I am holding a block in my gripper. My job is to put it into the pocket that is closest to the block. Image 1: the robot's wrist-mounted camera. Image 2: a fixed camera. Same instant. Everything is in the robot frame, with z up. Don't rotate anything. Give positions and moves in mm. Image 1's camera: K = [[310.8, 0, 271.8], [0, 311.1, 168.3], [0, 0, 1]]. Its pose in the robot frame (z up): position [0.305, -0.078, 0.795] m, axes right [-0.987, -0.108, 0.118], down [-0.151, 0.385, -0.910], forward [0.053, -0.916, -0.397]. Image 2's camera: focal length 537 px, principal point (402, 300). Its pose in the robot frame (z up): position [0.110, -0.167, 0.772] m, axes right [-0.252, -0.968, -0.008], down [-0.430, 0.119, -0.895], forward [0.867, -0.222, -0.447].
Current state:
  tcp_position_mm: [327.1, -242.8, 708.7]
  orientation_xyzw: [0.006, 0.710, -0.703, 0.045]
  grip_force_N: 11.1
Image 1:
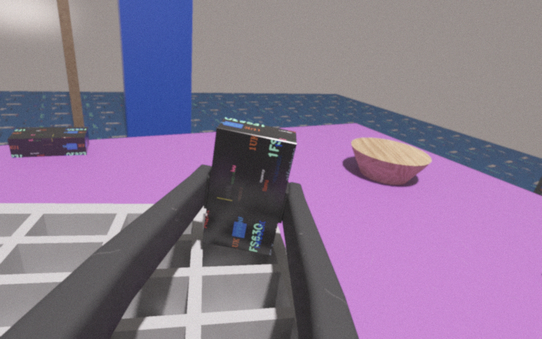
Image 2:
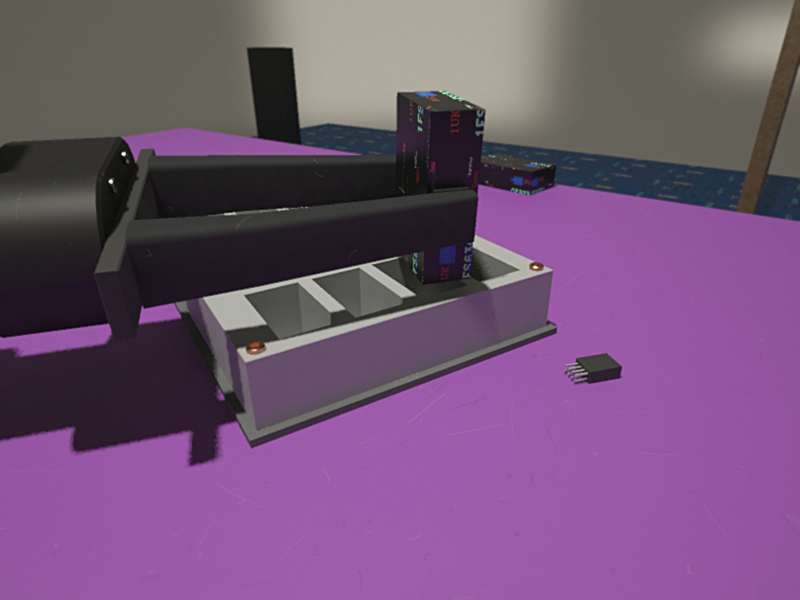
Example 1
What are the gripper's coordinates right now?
[327.1, -242.8, 708.7]
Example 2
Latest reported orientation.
[0.006, 0.710, -0.703, 0.045]
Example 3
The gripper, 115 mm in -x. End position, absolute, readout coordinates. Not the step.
[212.1, -242.8, 708.7]
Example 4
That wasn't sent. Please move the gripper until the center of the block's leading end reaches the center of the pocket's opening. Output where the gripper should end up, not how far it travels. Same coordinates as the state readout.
[325.3, -236.3, 703.9]
